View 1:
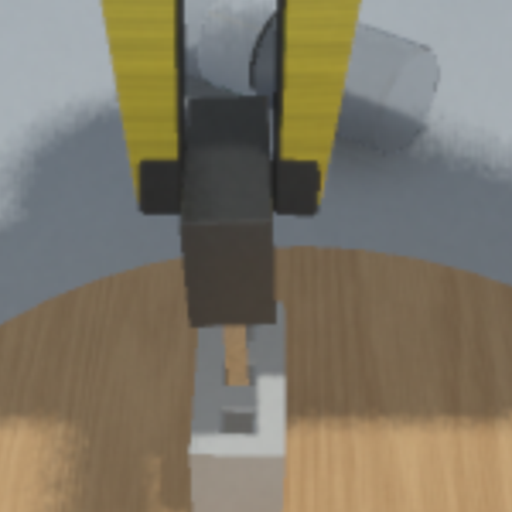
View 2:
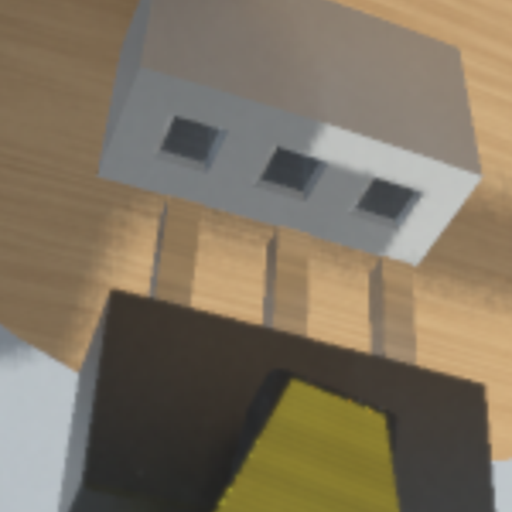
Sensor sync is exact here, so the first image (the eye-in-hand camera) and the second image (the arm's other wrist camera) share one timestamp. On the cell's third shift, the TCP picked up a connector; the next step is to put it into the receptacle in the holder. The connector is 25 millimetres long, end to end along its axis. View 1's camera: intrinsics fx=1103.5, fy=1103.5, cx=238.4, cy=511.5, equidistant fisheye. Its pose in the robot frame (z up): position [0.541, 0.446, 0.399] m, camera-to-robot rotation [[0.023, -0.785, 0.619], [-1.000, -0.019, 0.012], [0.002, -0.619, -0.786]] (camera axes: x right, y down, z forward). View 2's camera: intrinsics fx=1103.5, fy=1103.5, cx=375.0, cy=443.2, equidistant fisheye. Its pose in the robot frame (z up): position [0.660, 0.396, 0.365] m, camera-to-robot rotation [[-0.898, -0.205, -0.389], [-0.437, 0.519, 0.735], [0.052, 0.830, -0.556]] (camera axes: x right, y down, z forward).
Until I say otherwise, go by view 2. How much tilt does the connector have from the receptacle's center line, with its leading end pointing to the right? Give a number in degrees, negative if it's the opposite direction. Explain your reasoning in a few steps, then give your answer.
Leading end at (288, 240)
10 mm back along its center line: (283, 353)
If it were straight, that would be at (288, 349)
The difference has a component of 5.5 px to the left
At about 15.28 px/mm, that's 5.5 / 15.28 = 0.4 mm
Its tail end leans asin(0.4 / 10) = 2° that way, so its leading end points to the right
Answer: 2

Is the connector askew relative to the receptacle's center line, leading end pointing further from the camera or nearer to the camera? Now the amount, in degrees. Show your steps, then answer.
If it were straight, the connector would be seen about 46° from end-on
It's seen about 48° from end-on
Its tail end leans 48 - 46 = 2° further from the camera, so its leading end points nearer to the camera
Answer: 2° nearer

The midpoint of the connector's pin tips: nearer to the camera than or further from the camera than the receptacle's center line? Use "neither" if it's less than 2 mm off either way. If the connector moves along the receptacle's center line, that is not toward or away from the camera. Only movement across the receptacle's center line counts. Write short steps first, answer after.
View 2: leading end at (288, 240), receptacle at (290, 173)
View 1: leading end at (238, 332), receptacle at (240, 372)
Let g be the gap along the axis, d the offset away from view 2's camera, and s the offset to the right in view 2
s ≈ -0.1 mm
In view 2 it looks 4.7 mm out along the axis: 0.67 g + 0.74 d = 4.7
In view 1 it looks 4.8 mm out along the axis: 0.71 g - 0.26 d - 0.65 s = 4.8
Solving: g = 6.8 mm, d = 0.2 mm
Answer: neither

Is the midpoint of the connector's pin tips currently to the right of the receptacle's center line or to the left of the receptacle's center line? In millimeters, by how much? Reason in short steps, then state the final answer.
Leading end at (288, 240), receptacle at (290, 173)
Gap along the axis ≈ 6.8 mm
Pushed straight in, it lands at (288, 176)
Its miss has a component of 1.5 px to the left
Scale that way ≈ 13.33 px/mm
Offset = 1.5 / 13.33 = 0.1 mm
Answer: 0.1 mm left
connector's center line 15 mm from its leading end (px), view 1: (231, 230)
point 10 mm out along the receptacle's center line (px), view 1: (240, 312)
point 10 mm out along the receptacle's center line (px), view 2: (290, 270)
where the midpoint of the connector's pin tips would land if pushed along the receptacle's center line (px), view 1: (237, 372)
